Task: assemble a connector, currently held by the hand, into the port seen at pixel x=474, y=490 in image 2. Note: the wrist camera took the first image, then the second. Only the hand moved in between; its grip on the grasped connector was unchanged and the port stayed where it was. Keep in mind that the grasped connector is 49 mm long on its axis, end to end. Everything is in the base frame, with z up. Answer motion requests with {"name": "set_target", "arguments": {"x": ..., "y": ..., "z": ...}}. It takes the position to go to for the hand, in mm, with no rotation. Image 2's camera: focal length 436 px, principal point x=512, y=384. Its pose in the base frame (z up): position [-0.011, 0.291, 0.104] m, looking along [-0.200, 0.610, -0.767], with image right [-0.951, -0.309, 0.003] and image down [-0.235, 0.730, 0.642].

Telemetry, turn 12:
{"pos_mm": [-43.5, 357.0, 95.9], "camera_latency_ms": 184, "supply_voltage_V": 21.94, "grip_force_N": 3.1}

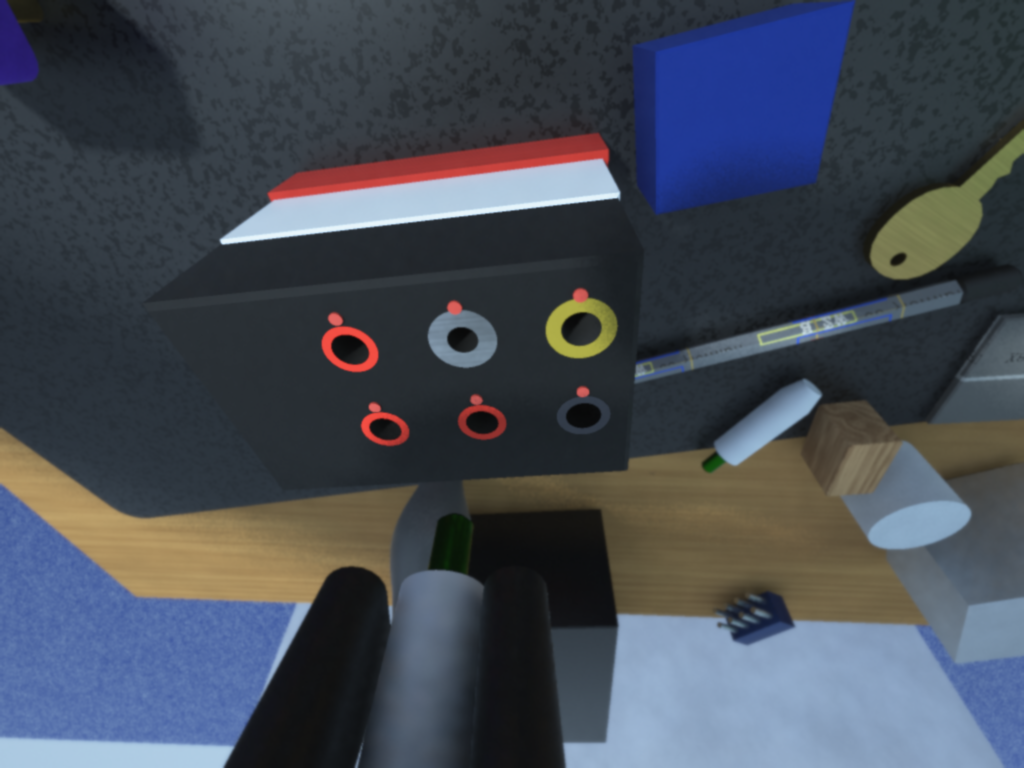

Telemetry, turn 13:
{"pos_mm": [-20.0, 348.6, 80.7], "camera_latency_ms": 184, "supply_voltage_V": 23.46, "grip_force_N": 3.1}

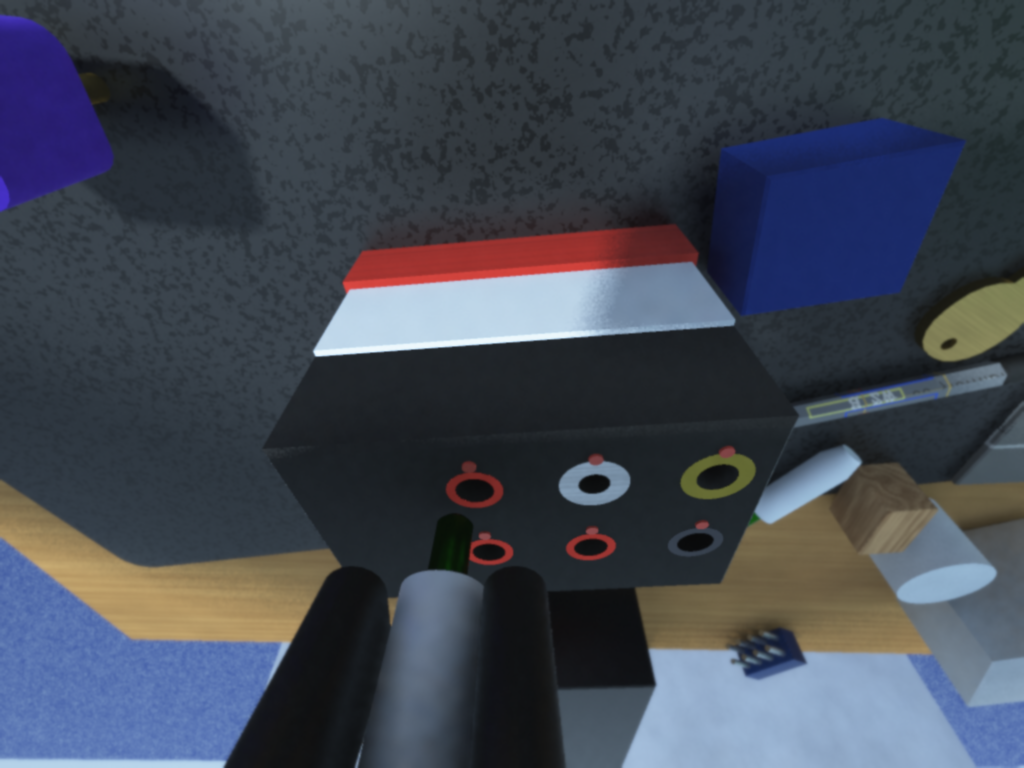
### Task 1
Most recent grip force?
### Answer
3.1 N
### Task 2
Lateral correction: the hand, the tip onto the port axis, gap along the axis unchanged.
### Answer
{"name": "set_target", "arguments": {"x": -21.5, "y": 343.9, "z": 80.7}}
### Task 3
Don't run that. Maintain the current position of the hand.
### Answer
{"name": "set_target", "arguments": {"x": -20.0, "y": 348.6, "z": 80.7}}
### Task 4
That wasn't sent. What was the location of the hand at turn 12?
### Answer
[-43.5, 357.0, 95.9]
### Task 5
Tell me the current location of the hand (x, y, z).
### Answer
[-20.0, 348.6, 80.7]
